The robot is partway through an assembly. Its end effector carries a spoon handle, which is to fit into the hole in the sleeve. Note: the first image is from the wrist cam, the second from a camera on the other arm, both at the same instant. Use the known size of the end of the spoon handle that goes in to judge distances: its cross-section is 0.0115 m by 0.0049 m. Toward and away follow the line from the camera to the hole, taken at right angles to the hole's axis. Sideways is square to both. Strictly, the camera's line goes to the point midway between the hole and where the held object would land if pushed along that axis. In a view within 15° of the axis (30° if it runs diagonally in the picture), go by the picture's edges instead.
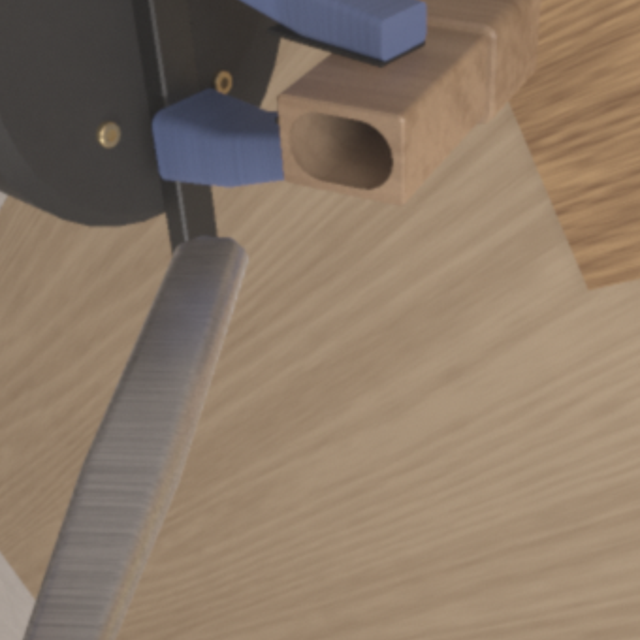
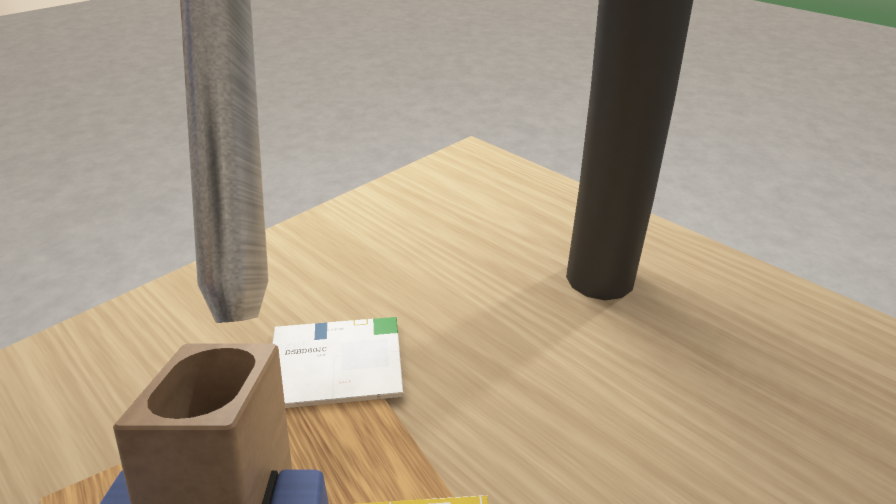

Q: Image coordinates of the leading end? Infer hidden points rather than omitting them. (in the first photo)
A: (215, 245)
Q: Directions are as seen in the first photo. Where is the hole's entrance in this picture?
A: (340, 151)
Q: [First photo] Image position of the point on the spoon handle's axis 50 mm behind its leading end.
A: (147, 429)
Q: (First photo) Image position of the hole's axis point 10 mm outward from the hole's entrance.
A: (311, 178)
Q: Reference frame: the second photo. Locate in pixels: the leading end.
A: (237, 319)
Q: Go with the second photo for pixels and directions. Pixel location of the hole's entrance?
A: (204, 379)
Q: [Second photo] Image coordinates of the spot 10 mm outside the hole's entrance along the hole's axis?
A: (193, 314)
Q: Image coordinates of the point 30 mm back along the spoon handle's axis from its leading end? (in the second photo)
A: (220, 42)
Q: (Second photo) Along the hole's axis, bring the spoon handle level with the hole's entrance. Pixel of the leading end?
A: (254, 445)
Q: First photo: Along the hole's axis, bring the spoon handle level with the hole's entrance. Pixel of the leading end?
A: (266, 199)
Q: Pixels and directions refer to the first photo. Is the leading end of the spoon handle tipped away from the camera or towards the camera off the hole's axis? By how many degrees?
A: Away, 18°
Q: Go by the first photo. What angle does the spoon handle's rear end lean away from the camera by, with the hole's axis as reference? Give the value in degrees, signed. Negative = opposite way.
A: -18
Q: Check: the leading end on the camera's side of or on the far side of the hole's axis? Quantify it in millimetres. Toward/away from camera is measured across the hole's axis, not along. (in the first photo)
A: Far side, 18.1 mm
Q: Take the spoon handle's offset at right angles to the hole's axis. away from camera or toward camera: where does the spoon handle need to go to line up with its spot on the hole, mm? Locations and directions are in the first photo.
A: toward camera, 18.1 mm
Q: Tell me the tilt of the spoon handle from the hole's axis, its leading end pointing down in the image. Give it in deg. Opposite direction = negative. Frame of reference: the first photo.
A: -12
